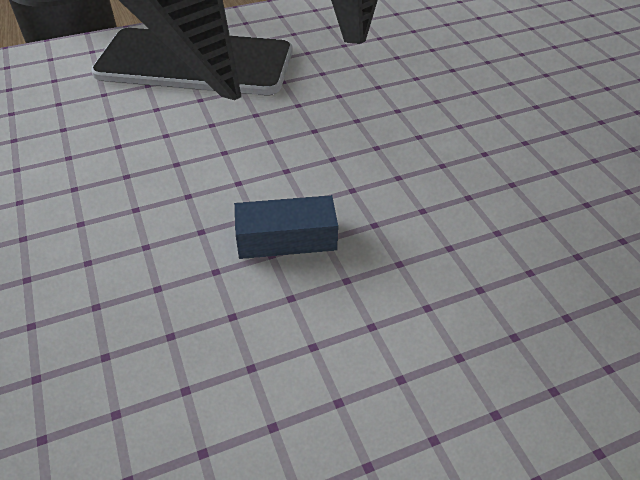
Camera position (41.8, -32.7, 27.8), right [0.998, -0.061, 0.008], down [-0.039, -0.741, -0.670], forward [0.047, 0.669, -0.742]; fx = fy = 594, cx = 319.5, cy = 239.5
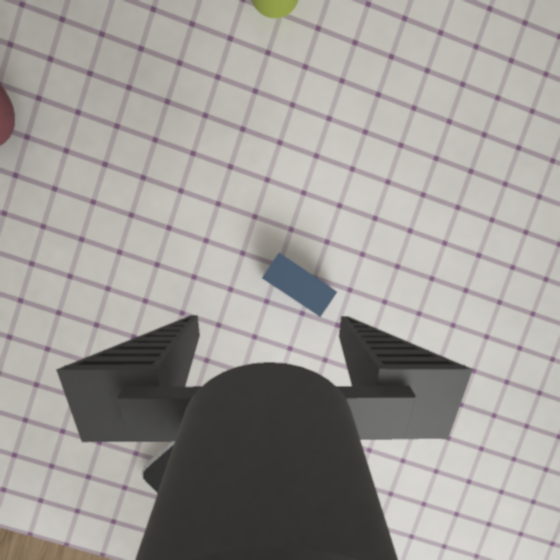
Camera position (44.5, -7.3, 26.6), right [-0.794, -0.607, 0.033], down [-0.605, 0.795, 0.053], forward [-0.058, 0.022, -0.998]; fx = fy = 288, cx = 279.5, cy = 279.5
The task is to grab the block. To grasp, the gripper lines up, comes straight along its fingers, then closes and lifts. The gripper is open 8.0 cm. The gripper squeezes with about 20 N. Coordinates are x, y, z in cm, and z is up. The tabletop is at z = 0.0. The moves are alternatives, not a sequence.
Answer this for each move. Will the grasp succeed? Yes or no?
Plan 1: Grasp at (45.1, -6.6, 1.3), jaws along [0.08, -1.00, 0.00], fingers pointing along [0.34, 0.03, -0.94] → Yes
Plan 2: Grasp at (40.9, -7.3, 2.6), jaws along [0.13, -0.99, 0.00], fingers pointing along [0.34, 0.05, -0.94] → No
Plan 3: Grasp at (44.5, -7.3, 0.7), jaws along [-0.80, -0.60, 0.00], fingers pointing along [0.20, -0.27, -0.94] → No
